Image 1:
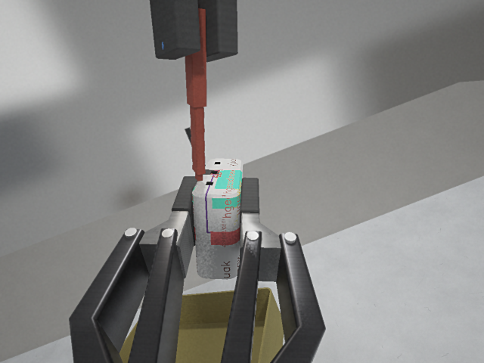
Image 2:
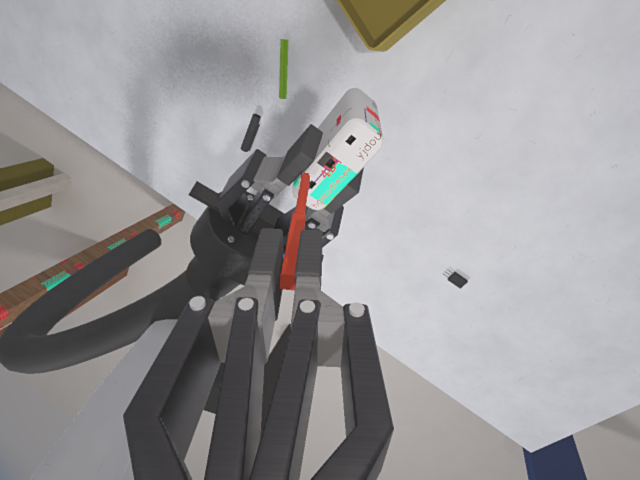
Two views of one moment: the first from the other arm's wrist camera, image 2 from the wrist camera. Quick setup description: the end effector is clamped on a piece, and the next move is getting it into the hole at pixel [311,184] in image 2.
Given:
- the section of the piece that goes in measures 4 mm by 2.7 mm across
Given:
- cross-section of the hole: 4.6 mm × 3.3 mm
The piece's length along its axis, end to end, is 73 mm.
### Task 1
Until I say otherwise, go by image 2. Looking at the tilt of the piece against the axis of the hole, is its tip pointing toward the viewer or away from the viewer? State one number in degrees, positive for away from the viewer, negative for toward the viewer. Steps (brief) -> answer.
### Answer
If it were straight, the piece would be seen about 31° from end-on
It's seen about 36° from end-on
Its tail end leans 36 - 31 = 5° away from the viewer, so its tip points toward the viewer
=> -5
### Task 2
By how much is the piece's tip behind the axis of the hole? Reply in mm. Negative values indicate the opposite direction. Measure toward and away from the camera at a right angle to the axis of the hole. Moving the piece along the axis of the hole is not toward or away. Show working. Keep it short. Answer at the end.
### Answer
Image 2: tip at (306, 175), hole at (311, 184)
Image 1: tip at (199, 179), hole at (209, 183)
Let g be the gap along the axis, d the offset away from image 2's camera, and s the offset to the right in image 2
s ≈ -3.6 mm
In image 2 it looks -4.3 mm out along the axis: 0.53 g + 0.85 d + 0.01 s = -4.3
In image 1 it looks 2.2 mm out along the axis: 0.93 g - 0.35 d + 0.12 s = 2.2
Solving: g = 0.8 mm, d = -5.5 mm
=> -5.5
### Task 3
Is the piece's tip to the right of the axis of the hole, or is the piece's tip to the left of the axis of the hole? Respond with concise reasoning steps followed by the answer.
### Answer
Tip at (306, 175), hole at (311, 184)
Gap along the axis ≈ 0.8 mm
Pushed straight in, it lands at (306, 175)
Its miss has a component of 6.6 px to the left
Scale that way ≈ 1.82 px/mm
Offset = 6.6 / 1.82 = 3.6 mm
=> left
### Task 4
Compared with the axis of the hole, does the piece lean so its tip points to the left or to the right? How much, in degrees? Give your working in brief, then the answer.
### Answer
Tip at (306, 175)
50 mm back along its center line: (295, 241)
If it were straight, that would be at (296, 235)
The difference has a component of 0.6 px to the left
At about 2.29 px/mm, that's 0.6 / 2.29 = 0.3 mm
Its tail end leans asin(0.3 / 50) = 0° that way
=> 0 degrees
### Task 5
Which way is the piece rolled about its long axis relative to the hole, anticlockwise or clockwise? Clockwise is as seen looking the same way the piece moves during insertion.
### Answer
anticlockwise
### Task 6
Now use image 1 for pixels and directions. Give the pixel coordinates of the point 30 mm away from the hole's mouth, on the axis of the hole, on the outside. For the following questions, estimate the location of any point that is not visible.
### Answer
(207, 122)
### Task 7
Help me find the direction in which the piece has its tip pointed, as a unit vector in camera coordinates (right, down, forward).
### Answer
[-0.04, 0.90, 0.43]
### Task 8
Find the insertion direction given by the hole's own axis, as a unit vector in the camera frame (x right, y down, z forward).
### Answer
[-0.01, 0.93, 0.37]
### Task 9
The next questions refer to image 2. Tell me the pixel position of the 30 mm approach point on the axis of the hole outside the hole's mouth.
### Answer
(307, 217)
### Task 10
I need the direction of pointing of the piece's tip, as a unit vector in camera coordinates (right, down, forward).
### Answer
[0.07, -0.71, 0.70]
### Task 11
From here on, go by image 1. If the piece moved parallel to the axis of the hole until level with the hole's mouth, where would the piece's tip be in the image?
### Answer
(199, 180)
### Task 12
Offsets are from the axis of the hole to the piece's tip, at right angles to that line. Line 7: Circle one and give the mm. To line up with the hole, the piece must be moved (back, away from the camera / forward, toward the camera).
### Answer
Forward, toward the camera, 4.1 mm
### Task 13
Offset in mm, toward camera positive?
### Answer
-4.1 mm
